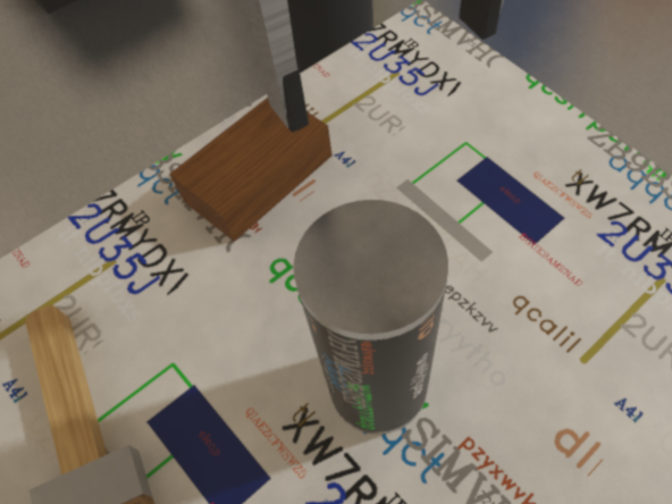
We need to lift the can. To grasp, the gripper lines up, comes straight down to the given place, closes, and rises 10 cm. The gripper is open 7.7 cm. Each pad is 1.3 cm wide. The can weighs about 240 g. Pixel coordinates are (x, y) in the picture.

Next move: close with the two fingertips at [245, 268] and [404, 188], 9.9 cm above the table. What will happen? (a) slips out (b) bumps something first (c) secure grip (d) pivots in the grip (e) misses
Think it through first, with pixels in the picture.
Way in: clear.
Between the pads: nothing. They close 1.0 cm to the side of it.
Answer: e
